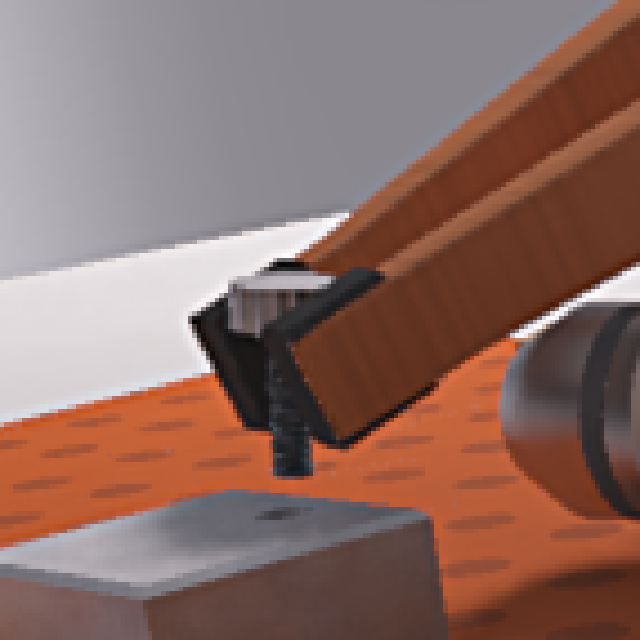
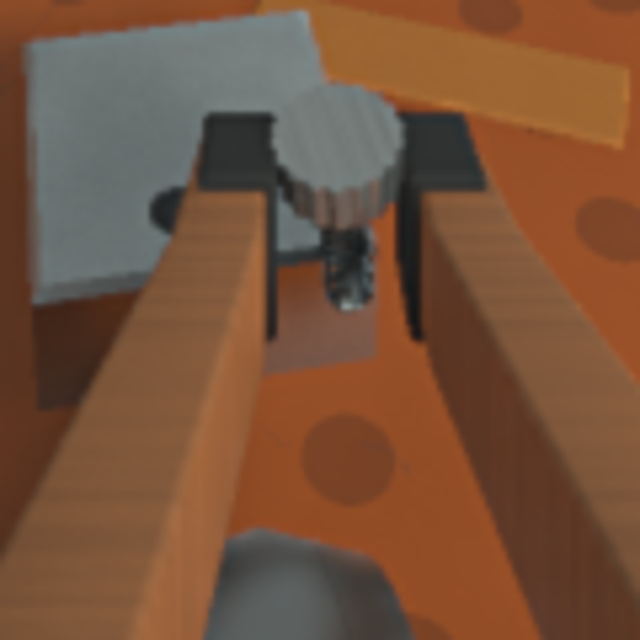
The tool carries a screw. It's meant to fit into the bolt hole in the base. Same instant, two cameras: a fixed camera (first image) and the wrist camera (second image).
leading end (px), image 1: (292, 475)
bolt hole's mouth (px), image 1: (284, 513)
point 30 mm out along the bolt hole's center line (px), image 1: (244, 271)
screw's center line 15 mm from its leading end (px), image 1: (287, 362)
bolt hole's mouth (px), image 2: (177, 210)
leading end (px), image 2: (349, 290)
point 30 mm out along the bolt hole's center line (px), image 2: (174, 14)
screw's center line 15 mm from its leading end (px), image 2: (342, 201)
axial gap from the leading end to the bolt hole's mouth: 0.5 mm
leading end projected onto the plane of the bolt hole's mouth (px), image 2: (348, 293)
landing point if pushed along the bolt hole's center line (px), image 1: (293, 479)
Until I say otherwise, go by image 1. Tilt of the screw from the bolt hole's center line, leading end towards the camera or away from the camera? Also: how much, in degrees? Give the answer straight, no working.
3° away
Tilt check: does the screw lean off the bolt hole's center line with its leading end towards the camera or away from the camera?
away
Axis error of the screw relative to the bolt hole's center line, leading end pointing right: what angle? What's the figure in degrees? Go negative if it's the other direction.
-7
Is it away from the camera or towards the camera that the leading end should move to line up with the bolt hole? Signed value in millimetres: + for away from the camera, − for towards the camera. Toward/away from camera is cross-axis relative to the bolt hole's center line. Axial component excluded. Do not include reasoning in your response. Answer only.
-23.7
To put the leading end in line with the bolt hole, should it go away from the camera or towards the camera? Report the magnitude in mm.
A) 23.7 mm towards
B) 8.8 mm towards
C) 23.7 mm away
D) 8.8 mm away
A
